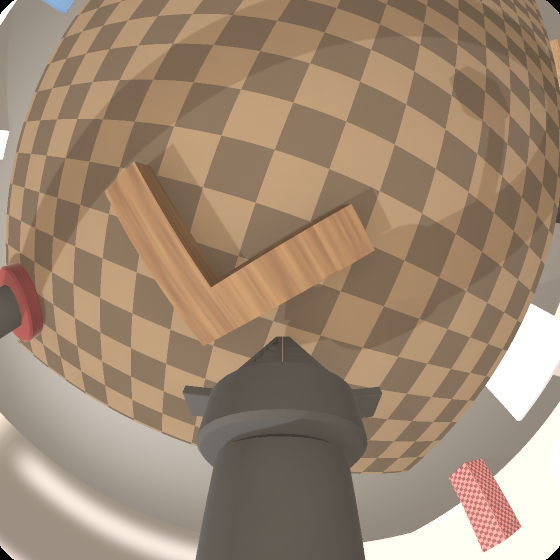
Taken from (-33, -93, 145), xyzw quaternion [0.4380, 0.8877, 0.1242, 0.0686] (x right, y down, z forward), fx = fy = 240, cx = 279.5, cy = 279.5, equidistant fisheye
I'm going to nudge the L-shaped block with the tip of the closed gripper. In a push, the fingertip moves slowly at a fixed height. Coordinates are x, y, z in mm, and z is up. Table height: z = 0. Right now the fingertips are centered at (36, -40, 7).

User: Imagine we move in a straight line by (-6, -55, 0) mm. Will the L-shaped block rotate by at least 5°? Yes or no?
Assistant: Yes
